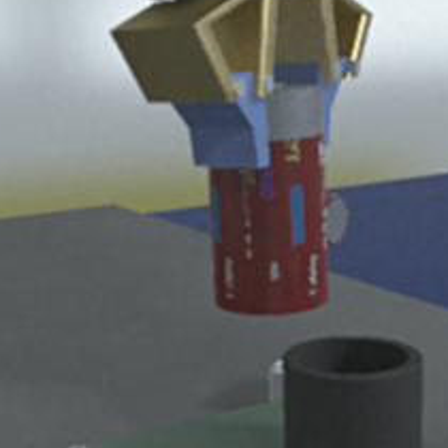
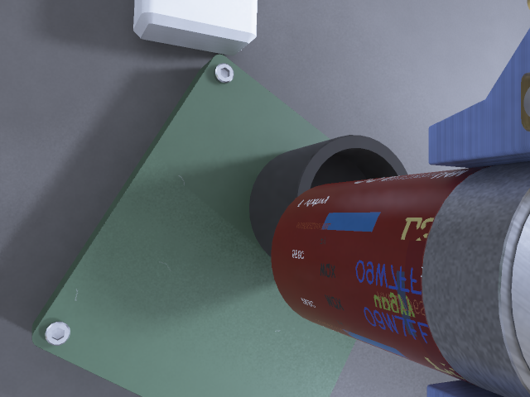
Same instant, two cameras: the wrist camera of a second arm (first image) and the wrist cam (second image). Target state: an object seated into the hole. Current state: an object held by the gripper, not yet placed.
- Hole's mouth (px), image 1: (351, 355)
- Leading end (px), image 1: (271, 300)
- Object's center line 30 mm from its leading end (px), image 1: (267, 199)
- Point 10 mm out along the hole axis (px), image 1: (351, 323)
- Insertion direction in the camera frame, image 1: [0.05, 0.97, 0.23]
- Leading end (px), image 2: (334, 253)
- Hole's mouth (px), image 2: (359, 206)
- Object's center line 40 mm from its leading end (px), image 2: (465, 270)
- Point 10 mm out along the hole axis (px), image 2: (381, 205)
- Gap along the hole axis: 0.0179 m
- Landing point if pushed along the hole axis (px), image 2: (297, 250)
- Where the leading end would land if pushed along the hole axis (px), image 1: (273, 359)
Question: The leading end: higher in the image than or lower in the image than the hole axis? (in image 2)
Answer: Lower
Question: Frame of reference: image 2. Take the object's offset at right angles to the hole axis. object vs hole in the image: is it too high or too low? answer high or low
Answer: low
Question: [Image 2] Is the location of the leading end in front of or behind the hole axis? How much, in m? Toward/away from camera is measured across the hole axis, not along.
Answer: In front, 0.0197 m
